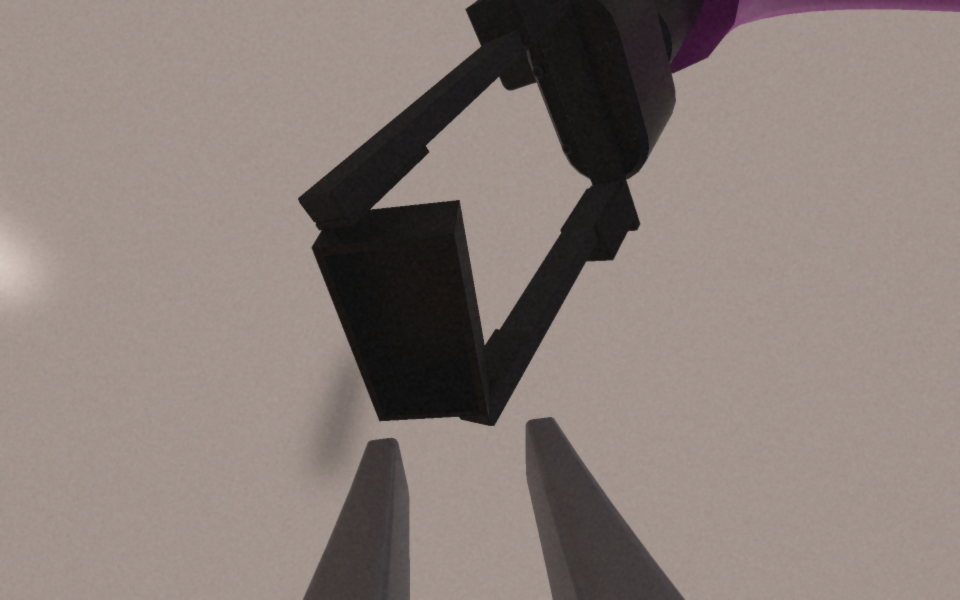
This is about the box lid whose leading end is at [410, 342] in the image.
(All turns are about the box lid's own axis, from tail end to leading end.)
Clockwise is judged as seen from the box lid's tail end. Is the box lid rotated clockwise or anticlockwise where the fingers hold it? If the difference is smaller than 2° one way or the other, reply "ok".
Anticlockwise

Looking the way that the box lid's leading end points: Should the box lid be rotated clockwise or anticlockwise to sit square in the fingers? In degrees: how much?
Clockwise, 18°

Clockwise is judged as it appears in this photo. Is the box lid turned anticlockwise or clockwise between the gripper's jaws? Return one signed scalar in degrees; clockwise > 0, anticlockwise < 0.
18
